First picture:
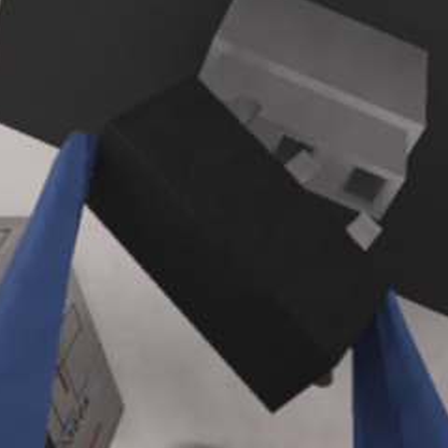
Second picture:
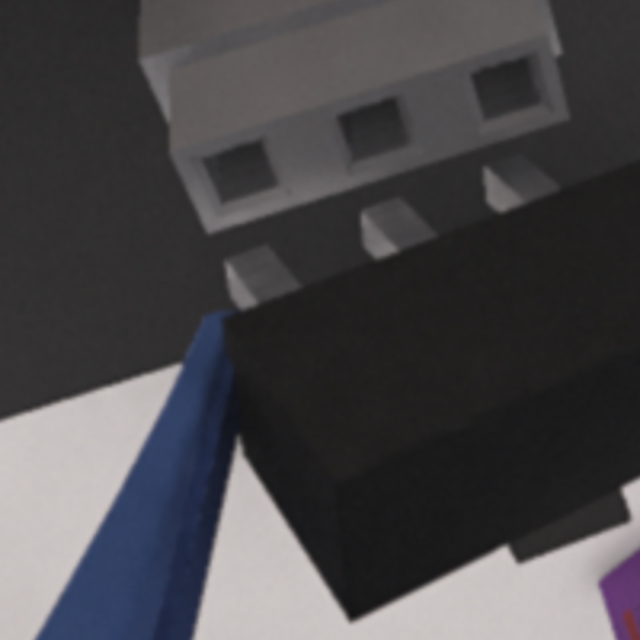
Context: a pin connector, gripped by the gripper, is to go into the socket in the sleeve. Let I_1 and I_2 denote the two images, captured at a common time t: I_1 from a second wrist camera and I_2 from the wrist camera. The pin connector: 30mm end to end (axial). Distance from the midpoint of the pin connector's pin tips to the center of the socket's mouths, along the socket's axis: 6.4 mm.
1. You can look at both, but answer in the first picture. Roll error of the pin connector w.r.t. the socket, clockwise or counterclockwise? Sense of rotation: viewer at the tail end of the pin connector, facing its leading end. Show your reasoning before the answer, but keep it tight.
Across its leading end, its midline runs from [239, 98] to [374, 236]
Matched to the socket, that would run from [230, 113] to [386, 222]
So it's rolled about 13° clockwise
Final answer: clockwise
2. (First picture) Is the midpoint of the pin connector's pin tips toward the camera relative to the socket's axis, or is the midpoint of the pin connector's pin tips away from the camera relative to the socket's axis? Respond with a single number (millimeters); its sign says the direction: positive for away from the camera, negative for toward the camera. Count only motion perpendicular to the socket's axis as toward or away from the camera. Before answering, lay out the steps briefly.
The first picture: leading end at [305, 165], socket at [292, 156]
The second picture: leading end at [381, 221], socket at [375, 135]
Let g be the gap along the axis, d the offset away from the first picture's camera, and s the offset to the right in the first picture
s ≈ 2.2 mm
In the first picture it looks 0.7 mm out along the axis: 0.6 g + 0.8 d - 0.01 s = 0.7
In the second picture it looks 7.2 mm out along the axis: 0.58 g - 0.78 d + 0.23 s = 7.2
Solving: g = 6.4 mm, d = -3.9 mm
Final answer: -3.9
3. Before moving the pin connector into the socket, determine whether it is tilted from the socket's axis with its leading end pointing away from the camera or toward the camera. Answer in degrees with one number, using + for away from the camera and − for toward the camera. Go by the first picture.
5
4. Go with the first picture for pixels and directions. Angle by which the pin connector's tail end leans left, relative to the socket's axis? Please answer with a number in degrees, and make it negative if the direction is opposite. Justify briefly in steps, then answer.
Leading end at [305, 165]
30 mm back along its center line: [191, 267]
If it were straight, that would be at [269, 319]
The difference has a component of 88.2 px left
At about 8.69 px/mm, that's 88.2 / 8.69 = 10.1 mm
Its tail end leans asin(10.1 / 30) = 20° that way, so its leading end points right
Final answer: 20
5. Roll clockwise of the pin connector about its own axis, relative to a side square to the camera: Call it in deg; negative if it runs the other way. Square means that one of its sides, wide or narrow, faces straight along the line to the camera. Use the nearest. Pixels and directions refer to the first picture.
-3
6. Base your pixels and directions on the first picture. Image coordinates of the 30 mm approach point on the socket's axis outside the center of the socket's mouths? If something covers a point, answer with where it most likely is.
[255, 297]
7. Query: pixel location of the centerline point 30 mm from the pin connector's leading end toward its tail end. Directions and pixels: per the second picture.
[586, 437]
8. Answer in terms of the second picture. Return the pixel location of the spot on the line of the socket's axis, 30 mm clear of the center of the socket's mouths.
[431, 382]
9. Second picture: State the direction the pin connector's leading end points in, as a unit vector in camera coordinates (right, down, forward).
[-0.52, -0.42, 0.74]
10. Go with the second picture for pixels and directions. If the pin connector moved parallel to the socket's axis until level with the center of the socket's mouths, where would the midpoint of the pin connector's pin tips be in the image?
[372, 176]
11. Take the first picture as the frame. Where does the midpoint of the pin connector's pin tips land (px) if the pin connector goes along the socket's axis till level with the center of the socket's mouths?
[311, 141]
